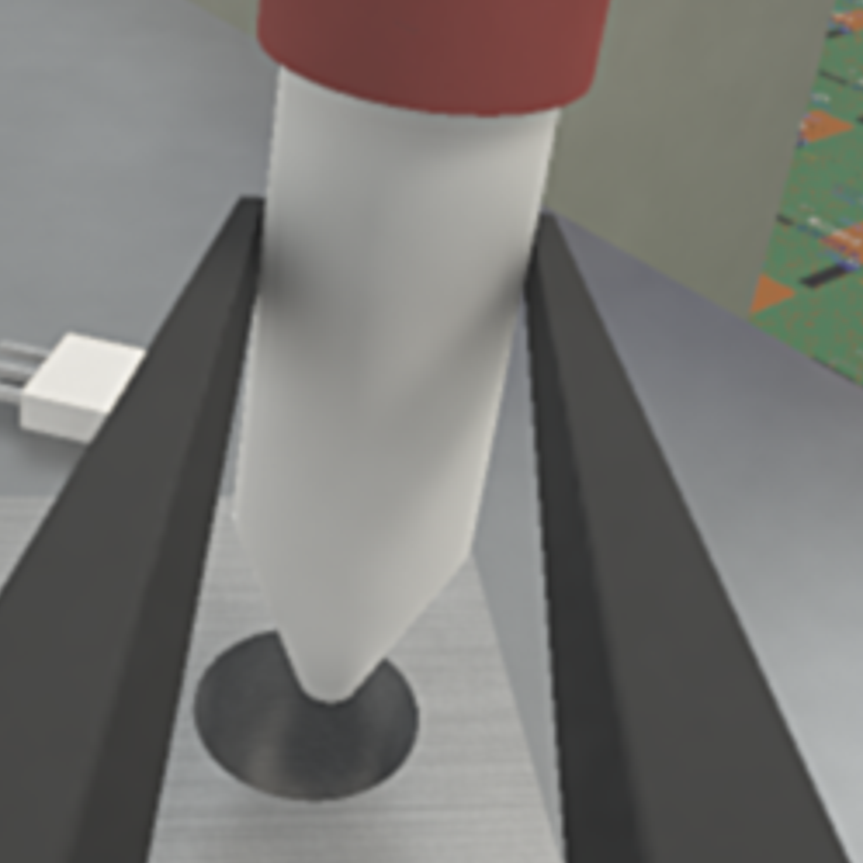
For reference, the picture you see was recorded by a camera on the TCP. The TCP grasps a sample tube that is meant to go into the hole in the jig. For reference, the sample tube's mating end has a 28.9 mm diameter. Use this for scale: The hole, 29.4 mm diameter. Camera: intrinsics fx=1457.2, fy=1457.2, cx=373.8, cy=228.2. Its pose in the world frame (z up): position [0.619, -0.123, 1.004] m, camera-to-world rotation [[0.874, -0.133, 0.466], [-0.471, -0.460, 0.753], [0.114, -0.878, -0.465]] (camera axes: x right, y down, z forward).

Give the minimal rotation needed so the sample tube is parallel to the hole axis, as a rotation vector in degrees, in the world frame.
[1, -1, 0]

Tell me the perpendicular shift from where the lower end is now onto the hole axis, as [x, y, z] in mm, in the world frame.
[-2.3, 0.6, 0.0]

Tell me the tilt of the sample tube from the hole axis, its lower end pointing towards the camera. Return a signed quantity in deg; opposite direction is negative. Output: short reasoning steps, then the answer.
Lower end at (328, 680)
50 mm back along its center line: (379, 349)
If it were straight, that would be at (372, 353)
The difference has a component of 5.3 px farther from the camera
At about 4.78 px/mm, that's 5.3 / 4.78 = 1.1 mm
Its upper end leans asin(1.1 / 50) = 1° that way, so its lower end points closer to the camera
=> 1

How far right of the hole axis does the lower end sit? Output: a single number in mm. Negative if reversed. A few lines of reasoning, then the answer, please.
Lower end at (328, 680), hole at (306, 708)
Gap along the axis ≈ 4.7 mm
Pushed straight in, it lands at (324, 706)
Its miss has a component of 17.0 px right
Scale that way ≈ 7.72 px/mm
Offset = 17.0 / 7.72 = 2.2 mm
=> 2.2

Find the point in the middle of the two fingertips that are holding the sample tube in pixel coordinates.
(395, 230)

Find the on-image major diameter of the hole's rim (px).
227 px

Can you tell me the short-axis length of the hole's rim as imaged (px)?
172 px

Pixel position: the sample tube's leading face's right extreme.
(355, 684)

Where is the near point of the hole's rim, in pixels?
(294, 800)

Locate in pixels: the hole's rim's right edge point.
(419, 723)

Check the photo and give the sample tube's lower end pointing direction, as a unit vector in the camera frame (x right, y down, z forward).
[-0.13, 0.89, 0.44]
